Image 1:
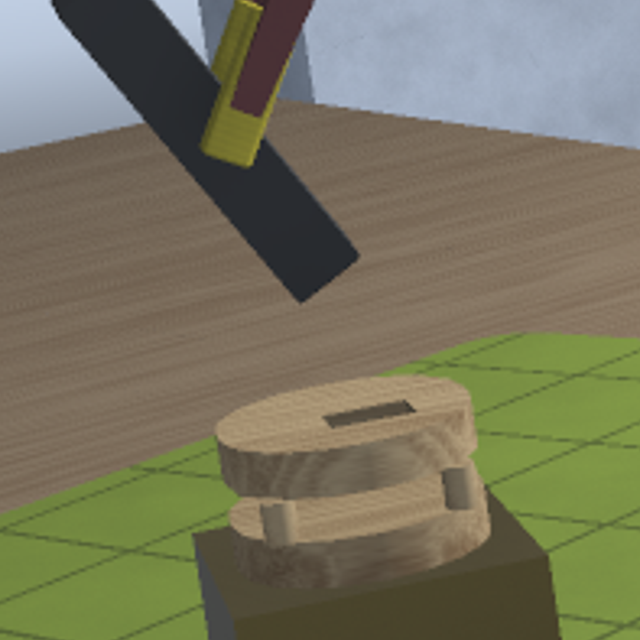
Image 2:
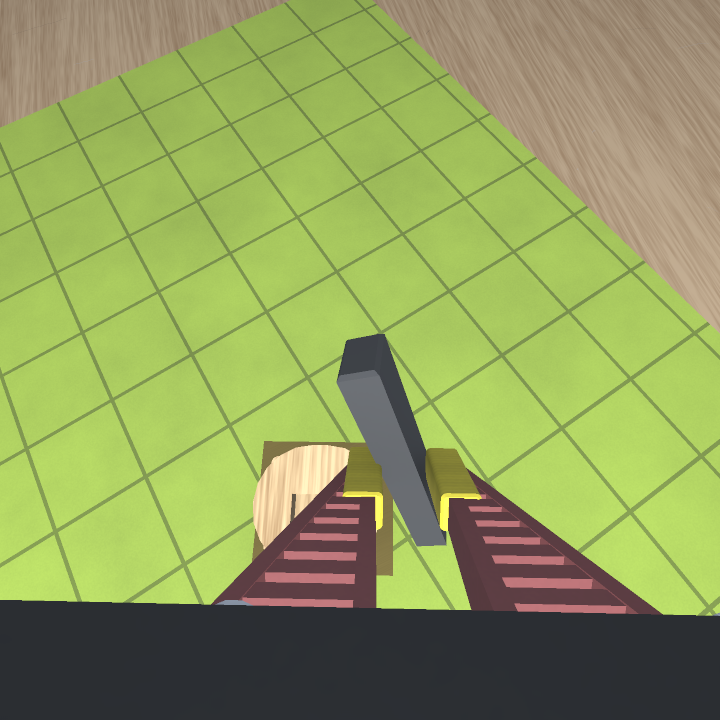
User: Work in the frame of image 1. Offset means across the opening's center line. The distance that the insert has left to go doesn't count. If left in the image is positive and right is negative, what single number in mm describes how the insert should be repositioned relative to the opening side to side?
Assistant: -3 mm

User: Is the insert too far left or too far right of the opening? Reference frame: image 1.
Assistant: left

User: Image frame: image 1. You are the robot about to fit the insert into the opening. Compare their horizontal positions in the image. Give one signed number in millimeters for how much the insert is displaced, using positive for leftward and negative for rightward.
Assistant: +3 mm

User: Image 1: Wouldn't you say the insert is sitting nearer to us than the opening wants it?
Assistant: No

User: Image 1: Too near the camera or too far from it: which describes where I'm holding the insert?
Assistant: Too far from it.

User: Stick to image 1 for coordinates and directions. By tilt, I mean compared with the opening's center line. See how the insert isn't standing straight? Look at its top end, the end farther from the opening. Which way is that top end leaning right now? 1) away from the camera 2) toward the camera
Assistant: 2

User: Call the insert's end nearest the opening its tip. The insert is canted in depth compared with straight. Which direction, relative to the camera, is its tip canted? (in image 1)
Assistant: Away from the camera

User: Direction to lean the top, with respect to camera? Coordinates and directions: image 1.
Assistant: Away from the camera.

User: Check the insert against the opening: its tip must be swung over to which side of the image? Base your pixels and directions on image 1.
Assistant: Left
